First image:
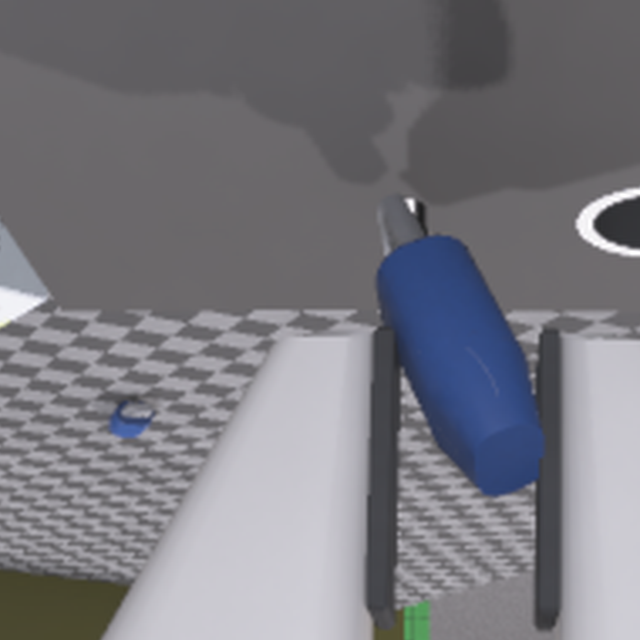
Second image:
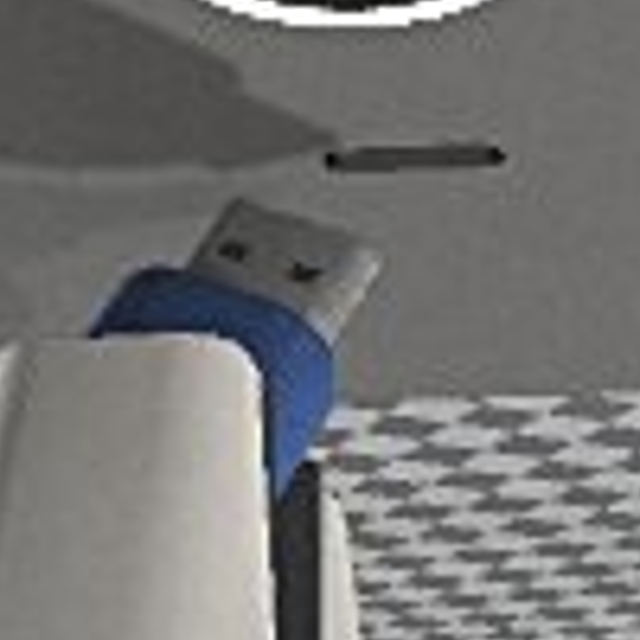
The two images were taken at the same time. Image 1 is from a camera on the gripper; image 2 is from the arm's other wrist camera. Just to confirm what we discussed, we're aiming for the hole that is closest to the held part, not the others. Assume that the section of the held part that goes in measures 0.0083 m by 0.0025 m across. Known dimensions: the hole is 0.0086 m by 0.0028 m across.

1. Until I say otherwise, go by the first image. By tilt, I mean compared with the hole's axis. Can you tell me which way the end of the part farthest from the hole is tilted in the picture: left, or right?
Right
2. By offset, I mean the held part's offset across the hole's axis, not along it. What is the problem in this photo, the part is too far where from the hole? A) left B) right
A
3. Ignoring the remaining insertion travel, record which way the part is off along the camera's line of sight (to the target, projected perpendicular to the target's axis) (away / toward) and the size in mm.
Toward, 5.2 mm
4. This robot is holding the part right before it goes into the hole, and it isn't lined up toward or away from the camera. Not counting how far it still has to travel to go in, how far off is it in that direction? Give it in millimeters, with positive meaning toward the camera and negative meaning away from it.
+5.2 mm
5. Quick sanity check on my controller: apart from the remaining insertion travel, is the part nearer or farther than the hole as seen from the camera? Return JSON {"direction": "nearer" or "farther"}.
{"direction": "nearer"}
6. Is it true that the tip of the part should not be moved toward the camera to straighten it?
No
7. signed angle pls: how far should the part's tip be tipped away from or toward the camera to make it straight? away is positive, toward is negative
-25°
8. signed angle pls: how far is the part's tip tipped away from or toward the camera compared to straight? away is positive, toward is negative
+25°
